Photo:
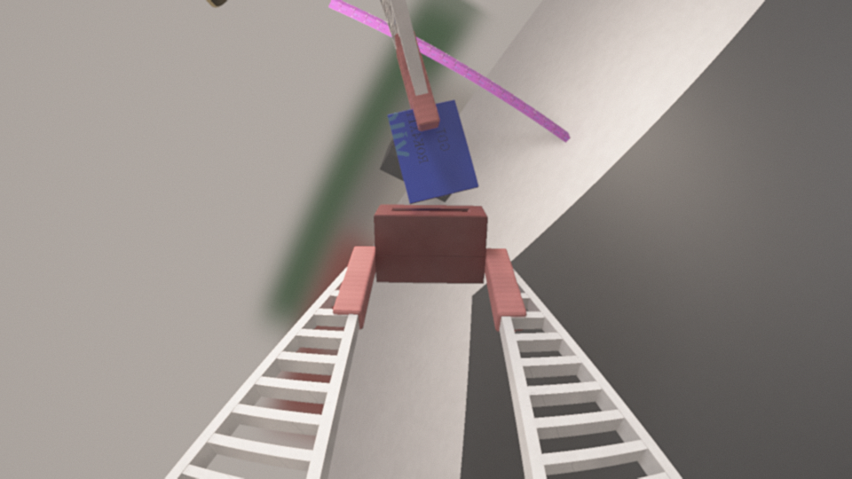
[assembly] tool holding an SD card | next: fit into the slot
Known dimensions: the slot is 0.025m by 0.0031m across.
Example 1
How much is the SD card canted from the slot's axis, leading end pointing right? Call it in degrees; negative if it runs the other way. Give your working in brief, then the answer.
Leading end at [444, 195]
20 mm back along its center line: [429, 139]
If it were straight, that would be at [445, 135]
The difference has a component of 15.7 px left
At about 3.0 px/mm, that's 15.7 / 3.0 = 5.2 mm
Its back end leans asin(5.2 / 20) = 15° that way, so its leading end points right
Answer: +15

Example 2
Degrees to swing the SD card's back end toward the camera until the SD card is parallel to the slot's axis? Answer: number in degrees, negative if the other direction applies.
+17

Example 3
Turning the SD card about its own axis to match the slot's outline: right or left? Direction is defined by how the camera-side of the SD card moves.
left

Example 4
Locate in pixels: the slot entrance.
[431, 209]

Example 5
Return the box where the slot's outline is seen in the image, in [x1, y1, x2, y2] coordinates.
[393, 208, 468, 211]

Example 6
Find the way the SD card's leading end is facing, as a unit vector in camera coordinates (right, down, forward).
[0.25, 0.97, 0.01]

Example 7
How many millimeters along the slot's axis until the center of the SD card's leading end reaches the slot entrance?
4.9 mm

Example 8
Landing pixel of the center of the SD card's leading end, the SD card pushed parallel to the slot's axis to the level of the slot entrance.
[444, 209]

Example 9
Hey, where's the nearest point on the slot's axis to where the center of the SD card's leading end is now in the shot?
[431, 195]

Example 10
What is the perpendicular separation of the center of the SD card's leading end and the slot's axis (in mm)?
4.5 mm
